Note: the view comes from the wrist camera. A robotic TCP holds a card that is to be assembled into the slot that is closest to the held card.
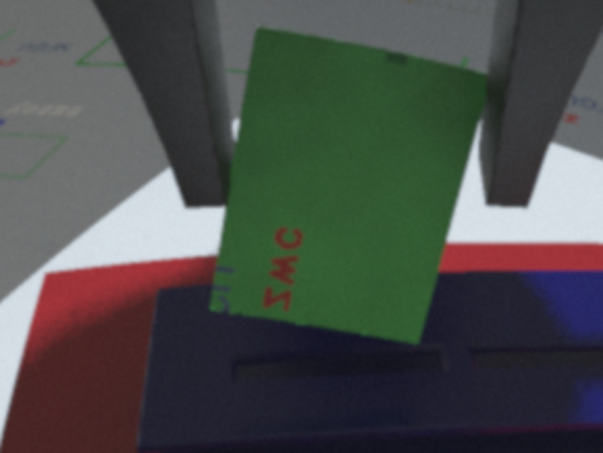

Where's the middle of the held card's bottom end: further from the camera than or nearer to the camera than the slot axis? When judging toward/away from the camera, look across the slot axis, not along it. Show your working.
Lower end at [314, 322], slot at [339, 361]
Gap along the axis ≈ 9.1 mm
Pushed straight in, it lands at [318, 377]
Its miss has a component of 15.7 px nearer to the camera
Scale that way ≈ 5.74 px/mm
Offset = 15.7 / 5.74 = 2.7 mm
=> nearer

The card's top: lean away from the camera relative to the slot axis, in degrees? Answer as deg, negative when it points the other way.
17

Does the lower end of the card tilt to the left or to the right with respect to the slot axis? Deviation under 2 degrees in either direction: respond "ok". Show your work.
Lower end at [314, 322]
30 mm back along its center line: [371, 65]
If it were straight, that would be at [302, 85]
The difference has a component of 71.1 px to the right
At about 10.5 px/mm, that's 71.1 / 10.5 = 6.8 mm
Its top leans asin(6.8 / 30) = 13° that way, so its lower end points to the left
=> left

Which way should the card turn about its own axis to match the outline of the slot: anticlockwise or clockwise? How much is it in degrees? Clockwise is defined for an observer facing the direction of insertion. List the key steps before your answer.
Across its lower end, its midline runs from [210, 306] to [417, 341]
Matched to the slot, that would run from [210, 309] to [416, 337]
So it's rolled about 4° clockwise
=> anticlockwise, 4 degrees

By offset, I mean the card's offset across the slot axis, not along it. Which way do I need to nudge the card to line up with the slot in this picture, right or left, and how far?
Right, 2.7 mm

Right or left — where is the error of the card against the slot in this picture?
Left
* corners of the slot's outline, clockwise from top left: [236, 357], [439, 346], [443, 367], [235, 378]
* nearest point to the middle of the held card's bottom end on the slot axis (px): [337, 306]
